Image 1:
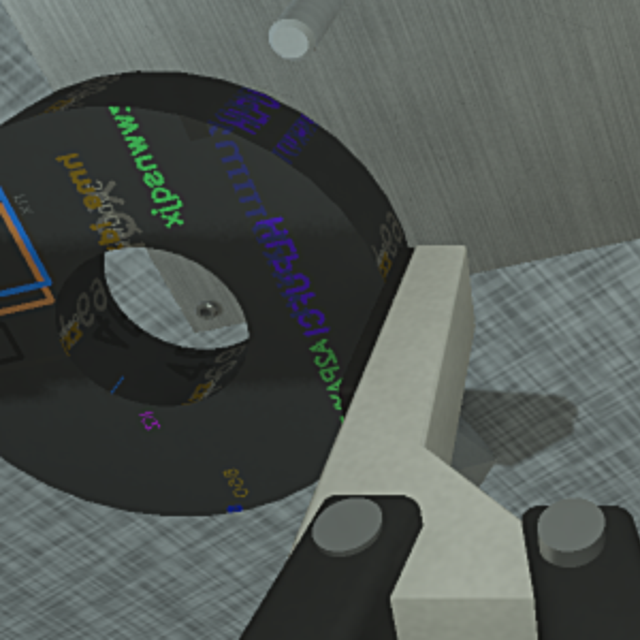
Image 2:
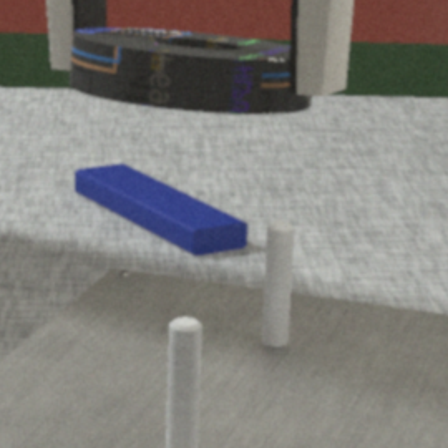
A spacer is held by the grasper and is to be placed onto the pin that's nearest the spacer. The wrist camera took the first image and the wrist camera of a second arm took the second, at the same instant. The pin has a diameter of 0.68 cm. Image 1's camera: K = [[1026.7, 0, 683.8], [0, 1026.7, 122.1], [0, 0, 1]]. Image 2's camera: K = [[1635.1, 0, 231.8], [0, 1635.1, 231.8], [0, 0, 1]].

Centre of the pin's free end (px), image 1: (290, 42)
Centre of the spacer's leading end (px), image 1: (193, 276)
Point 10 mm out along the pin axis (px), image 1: (269, 71)
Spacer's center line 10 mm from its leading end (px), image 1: (153, 328)
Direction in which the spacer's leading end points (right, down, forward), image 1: [-0.05, -0.38, 0.93]
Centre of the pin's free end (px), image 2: (185, 321)
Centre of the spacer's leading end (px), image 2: (190, 95)
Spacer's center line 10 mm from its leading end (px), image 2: (194, 44)
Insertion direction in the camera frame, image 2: [-0.04, 0.95, 0.30]
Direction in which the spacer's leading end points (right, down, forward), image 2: [-0.09, 0.97, 0.21]
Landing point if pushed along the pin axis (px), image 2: (182, 332)
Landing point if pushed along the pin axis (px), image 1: (315, 77)
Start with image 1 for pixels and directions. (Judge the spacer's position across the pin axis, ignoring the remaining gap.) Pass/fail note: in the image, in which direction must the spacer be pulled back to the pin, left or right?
Left
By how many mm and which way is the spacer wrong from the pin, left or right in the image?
3 mm right
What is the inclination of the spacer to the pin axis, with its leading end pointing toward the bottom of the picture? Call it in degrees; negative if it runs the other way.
+6
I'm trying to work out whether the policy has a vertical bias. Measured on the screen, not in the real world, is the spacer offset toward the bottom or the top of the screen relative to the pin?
Bottom
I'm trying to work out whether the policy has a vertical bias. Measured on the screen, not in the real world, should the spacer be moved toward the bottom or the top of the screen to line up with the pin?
Top
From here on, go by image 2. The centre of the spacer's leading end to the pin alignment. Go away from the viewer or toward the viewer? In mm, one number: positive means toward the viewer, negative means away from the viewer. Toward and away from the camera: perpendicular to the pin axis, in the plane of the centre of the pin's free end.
-6
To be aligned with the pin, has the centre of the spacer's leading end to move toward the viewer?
No
